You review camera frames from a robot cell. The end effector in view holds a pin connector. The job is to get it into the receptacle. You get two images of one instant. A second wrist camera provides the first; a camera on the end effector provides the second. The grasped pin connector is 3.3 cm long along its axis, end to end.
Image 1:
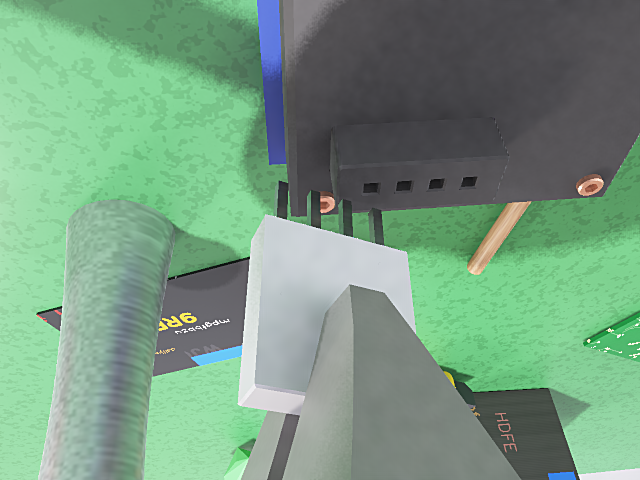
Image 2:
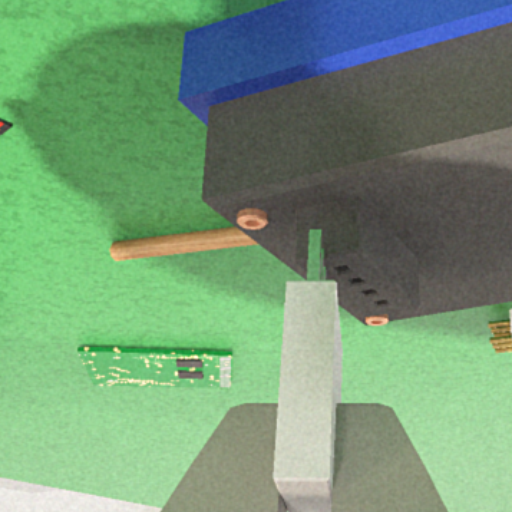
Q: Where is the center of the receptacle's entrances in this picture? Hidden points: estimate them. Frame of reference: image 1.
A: (420, 186)
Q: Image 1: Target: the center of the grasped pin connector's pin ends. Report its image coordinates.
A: (329, 198)
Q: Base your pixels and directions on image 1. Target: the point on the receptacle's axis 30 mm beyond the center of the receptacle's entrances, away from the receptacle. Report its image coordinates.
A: (468, 367)
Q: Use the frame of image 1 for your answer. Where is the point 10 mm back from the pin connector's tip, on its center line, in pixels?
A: (330, 252)
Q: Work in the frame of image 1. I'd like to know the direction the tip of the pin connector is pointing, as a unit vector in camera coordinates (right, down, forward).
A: [0.00, -0.80, 0.60]
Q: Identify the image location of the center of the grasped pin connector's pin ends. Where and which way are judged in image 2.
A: (319, 260)
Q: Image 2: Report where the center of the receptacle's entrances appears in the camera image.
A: (362, 287)
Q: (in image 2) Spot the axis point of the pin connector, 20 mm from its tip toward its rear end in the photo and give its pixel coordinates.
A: (313, 397)
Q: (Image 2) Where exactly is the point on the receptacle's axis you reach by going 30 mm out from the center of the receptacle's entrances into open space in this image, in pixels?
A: (365, 489)
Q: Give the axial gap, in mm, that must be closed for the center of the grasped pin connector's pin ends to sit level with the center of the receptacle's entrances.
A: 0.9 mm
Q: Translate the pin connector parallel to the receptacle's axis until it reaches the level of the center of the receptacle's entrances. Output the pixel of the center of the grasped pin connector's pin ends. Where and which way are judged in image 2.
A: (319, 254)
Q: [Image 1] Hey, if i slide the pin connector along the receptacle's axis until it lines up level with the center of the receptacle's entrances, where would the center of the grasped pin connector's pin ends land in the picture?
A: (328, 194)
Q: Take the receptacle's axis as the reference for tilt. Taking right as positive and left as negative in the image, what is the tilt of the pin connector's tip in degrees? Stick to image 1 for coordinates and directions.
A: 5°
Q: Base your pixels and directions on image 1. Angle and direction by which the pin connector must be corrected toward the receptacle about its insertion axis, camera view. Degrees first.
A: 22° counterclockwise
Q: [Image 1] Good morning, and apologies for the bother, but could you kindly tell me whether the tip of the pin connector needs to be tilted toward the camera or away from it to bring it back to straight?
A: Toward
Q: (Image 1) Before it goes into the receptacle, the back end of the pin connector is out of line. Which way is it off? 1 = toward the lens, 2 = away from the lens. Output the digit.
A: 1
